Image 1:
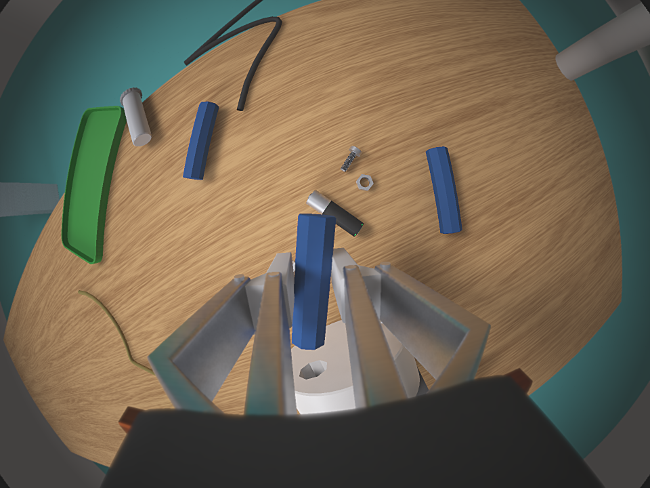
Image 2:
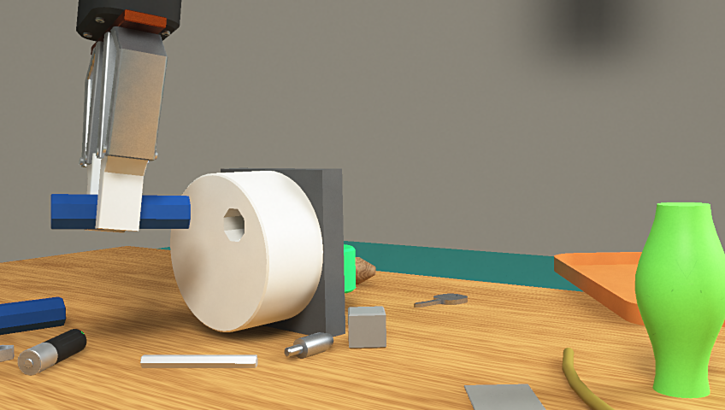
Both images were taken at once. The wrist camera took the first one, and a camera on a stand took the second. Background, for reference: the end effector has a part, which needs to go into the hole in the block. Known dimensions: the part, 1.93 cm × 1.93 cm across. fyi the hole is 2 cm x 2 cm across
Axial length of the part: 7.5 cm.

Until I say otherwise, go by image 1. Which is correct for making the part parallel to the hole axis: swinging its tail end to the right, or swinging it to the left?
Left
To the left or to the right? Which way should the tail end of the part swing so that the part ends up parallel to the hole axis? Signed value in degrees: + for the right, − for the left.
-24
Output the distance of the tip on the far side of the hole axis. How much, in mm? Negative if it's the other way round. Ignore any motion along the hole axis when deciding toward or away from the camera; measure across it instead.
-11.5
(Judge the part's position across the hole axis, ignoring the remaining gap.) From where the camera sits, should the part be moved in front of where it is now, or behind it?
behind
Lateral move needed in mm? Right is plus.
-5.2 mm
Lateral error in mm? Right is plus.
5.2 mm
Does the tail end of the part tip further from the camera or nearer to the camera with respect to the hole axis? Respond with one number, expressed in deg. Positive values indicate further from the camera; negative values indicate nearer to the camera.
-12
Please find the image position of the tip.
(308, 341)
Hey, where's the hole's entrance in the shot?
(313, 369)
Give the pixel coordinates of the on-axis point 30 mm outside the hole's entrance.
(295, 333)
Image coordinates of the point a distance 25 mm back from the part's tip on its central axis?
(310, 304)
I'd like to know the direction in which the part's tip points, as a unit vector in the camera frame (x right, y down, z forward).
[-0.08, 0.98, 0.18]
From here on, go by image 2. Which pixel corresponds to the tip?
(188, 212)
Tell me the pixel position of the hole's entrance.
(233, 225)
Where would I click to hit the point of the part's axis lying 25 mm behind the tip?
(144, 212)
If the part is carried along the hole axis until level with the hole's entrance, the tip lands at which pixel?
(224, 209)
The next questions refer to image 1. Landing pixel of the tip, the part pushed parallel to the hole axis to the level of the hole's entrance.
(324, 374)
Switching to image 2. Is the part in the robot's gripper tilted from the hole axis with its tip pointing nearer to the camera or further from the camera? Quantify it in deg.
26 degrees nearer
